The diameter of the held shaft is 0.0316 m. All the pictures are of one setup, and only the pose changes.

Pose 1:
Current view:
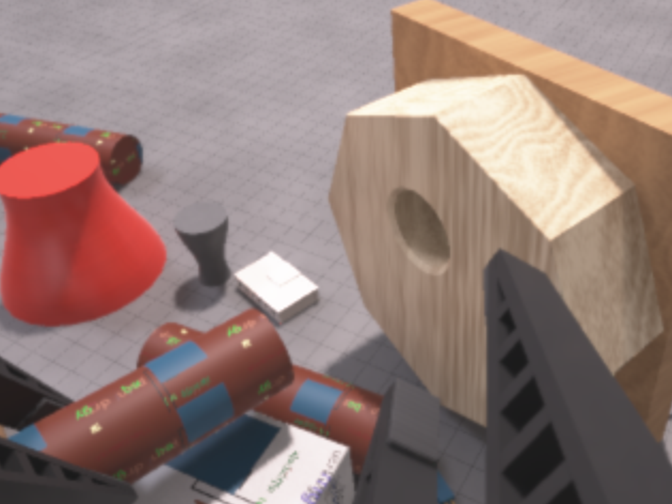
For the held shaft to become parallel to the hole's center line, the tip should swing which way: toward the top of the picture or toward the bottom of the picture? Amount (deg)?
0°
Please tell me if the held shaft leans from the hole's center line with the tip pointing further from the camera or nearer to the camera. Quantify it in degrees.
3° further
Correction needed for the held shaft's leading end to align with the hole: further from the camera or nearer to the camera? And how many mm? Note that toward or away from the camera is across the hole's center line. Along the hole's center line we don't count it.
31.5 mm nearer

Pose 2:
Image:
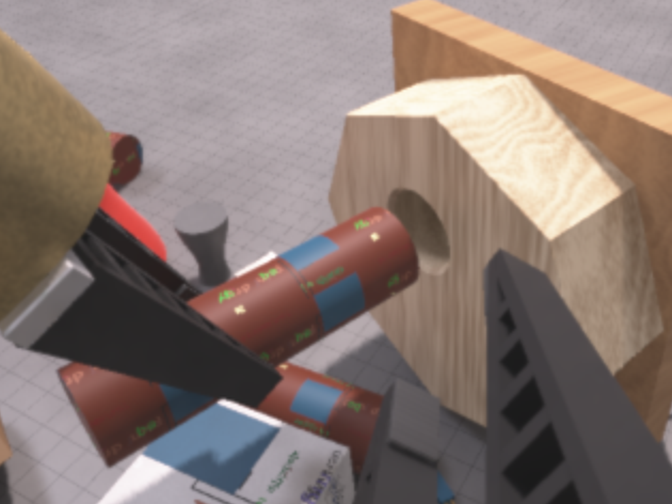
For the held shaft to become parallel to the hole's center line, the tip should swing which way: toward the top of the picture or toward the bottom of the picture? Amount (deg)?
0°
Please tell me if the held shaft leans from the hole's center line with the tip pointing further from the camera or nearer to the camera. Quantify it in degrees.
0°
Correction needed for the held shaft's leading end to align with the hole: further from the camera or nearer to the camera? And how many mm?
0.0 mm

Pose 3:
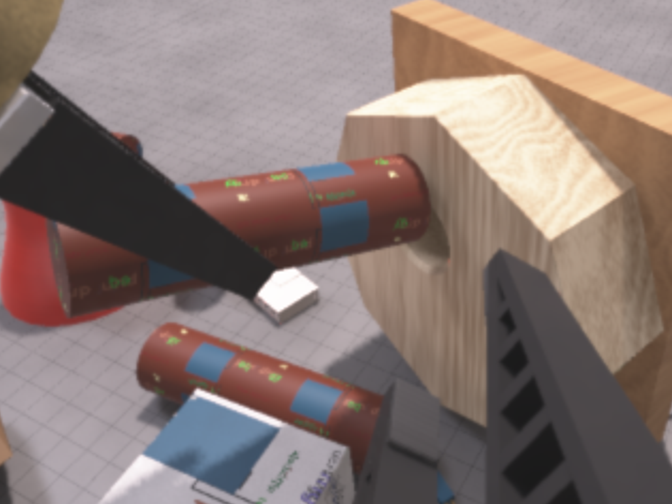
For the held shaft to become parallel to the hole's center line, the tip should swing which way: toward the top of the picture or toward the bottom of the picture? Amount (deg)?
15° up
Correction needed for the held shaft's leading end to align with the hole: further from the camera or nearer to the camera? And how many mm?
11.7 mm further

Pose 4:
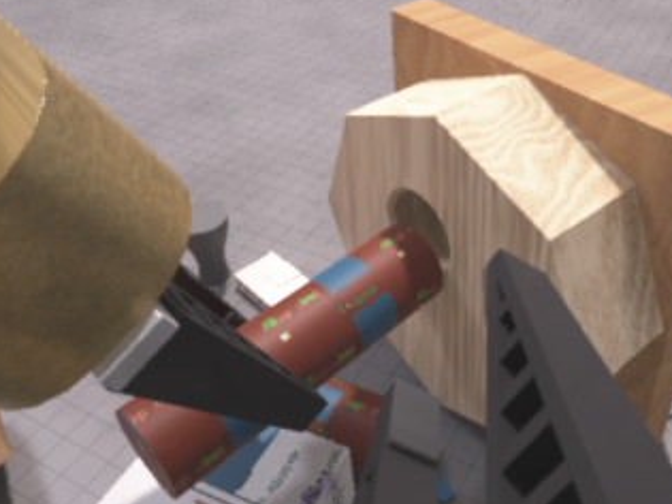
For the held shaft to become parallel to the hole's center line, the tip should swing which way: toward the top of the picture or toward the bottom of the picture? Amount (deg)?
5° down
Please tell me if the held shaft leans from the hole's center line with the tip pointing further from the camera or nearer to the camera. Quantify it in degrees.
2° further
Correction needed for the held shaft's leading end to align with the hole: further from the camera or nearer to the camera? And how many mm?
8.7 mm nearer

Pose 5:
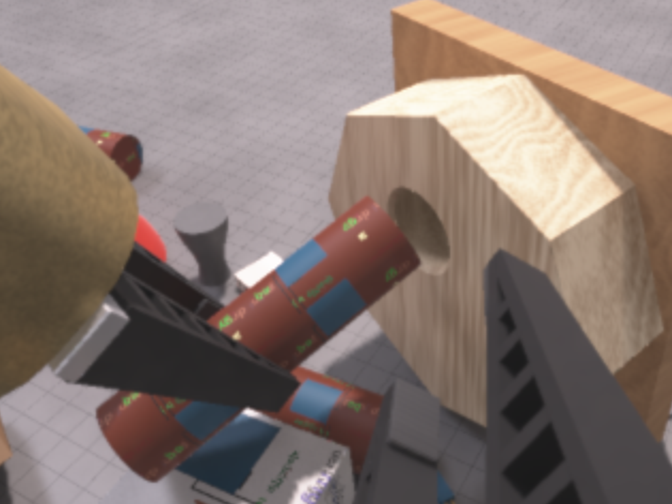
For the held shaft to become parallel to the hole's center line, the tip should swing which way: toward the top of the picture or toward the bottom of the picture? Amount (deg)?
10° down
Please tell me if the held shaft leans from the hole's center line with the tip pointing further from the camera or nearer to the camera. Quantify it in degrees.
21° nearer
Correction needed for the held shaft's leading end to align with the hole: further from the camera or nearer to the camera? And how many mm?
5.4 mm further

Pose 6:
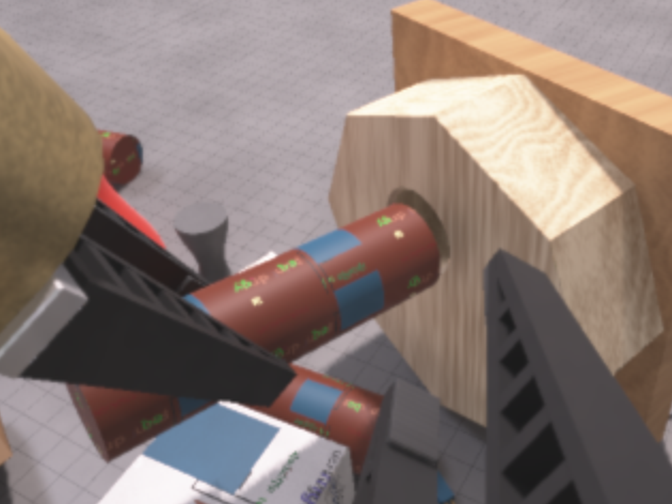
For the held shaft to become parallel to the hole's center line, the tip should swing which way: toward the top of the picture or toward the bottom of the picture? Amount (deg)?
3° up
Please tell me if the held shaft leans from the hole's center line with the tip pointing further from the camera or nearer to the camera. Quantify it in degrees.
3° further
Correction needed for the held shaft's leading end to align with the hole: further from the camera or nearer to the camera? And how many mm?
12.7 mm further

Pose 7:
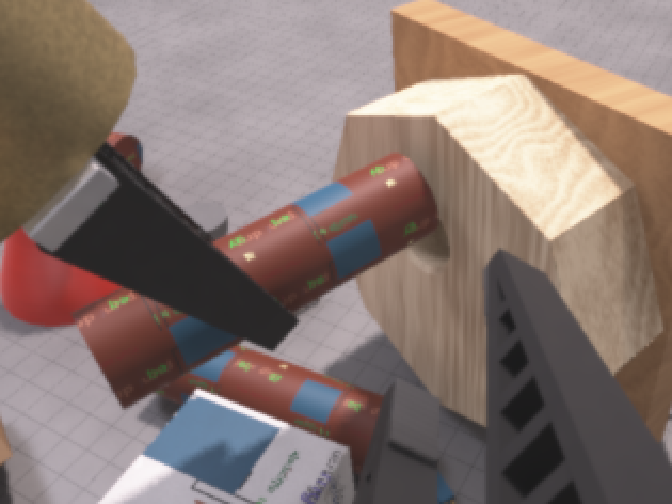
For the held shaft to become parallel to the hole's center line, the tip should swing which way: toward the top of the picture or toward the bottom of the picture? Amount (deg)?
0°
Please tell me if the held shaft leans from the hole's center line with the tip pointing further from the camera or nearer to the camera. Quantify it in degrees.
6° nearer
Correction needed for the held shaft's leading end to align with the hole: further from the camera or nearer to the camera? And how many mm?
14.3 mm further

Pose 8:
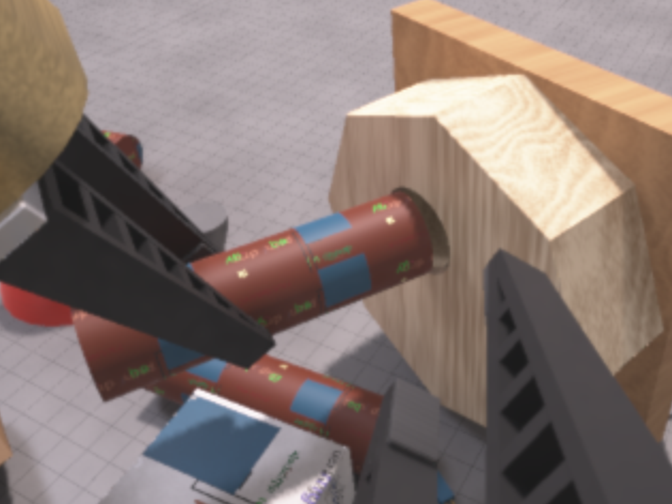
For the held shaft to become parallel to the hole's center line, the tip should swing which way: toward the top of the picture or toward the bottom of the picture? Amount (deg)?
8° up
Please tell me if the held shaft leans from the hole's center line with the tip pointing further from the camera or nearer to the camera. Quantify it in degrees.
9° nearer
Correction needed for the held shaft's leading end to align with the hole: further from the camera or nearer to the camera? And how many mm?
4.4 mm further
